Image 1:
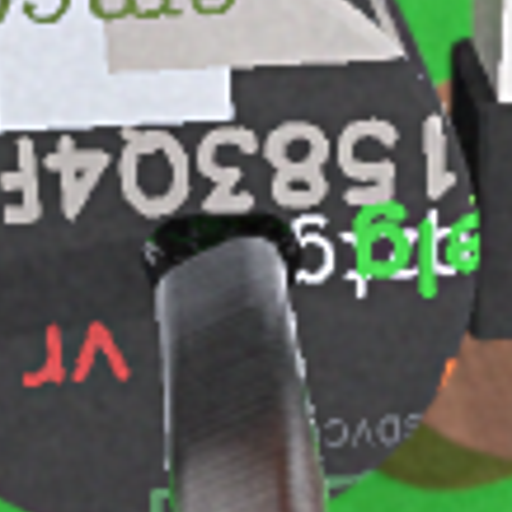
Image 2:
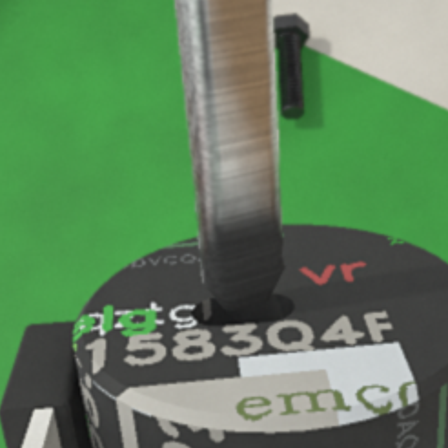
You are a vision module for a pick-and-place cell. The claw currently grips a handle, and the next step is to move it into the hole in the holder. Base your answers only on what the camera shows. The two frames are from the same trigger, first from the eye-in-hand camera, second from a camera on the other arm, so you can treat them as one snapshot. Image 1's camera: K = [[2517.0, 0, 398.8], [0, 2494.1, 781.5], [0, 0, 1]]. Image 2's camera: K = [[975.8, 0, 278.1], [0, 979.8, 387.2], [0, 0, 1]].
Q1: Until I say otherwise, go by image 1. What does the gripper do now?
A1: Roll the handle 22° clockwise, as seen from its back end. Then guide it straight in.
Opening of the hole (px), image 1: [223, 259]
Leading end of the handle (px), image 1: [218, 266]
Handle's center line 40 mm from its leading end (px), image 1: [241, 449]
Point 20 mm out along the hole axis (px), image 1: [234, 341]
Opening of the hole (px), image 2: [242, 309]
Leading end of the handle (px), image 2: [245, 300]
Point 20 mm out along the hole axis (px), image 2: [232, 164]
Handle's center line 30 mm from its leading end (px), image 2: [229, 70]
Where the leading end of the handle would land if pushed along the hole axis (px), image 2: [246, 308]
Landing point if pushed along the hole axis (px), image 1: [217, 262]
